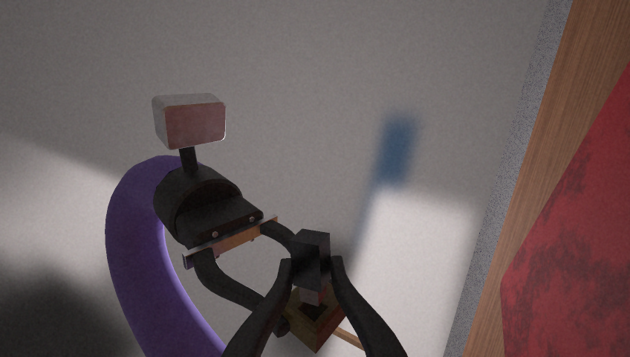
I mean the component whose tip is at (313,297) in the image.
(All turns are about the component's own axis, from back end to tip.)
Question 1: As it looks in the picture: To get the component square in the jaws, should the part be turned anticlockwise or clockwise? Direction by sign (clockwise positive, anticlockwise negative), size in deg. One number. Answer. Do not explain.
-26

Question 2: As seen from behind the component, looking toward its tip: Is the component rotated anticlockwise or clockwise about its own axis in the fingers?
Clockwise

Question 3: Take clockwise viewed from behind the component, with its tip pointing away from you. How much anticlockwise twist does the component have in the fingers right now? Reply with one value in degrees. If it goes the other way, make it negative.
-26
